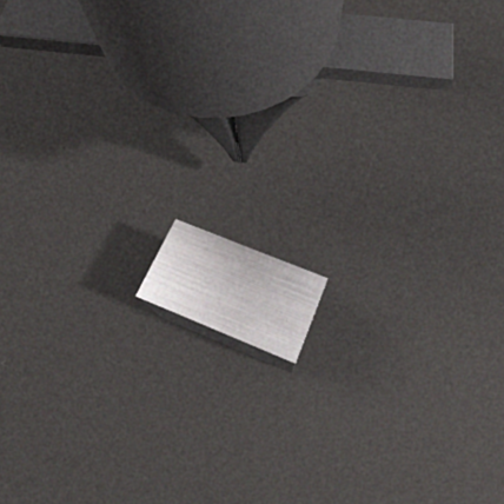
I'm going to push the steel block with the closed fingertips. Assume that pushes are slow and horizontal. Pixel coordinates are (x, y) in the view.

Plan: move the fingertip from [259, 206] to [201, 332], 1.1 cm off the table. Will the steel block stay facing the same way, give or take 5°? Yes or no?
No
